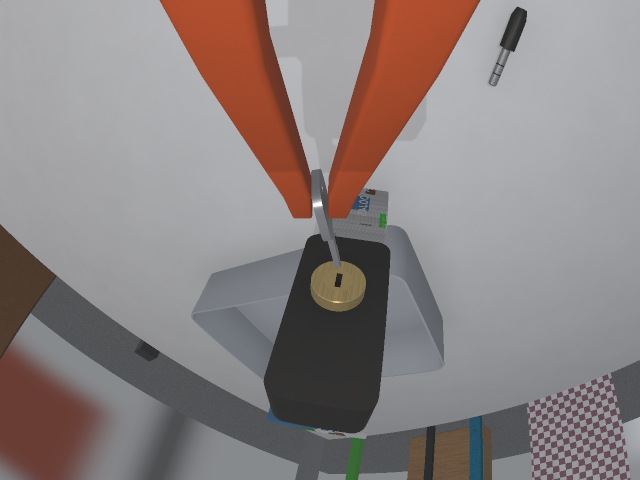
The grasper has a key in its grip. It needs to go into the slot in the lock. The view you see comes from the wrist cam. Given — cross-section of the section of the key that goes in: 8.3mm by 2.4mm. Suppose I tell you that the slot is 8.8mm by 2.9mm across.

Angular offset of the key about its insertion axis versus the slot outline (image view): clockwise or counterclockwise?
counterclockwise

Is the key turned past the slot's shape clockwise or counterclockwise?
counterclockwise

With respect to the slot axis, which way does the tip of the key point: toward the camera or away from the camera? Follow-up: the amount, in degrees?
0°
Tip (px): (338, 265)
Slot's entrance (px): (338, 280)
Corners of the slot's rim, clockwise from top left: (337, 273), (342, 273), (340, 287), (334, 286)
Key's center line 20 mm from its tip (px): (329, 233)
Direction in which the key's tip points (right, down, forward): [0.22, 0.74, 0.64]
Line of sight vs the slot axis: 41°
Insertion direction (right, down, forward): [-0.02, 0.74, 0.68]
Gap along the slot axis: 9.6 mm
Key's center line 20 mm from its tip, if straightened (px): (341, 233)
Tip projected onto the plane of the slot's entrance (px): (337, 279)
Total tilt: 14°
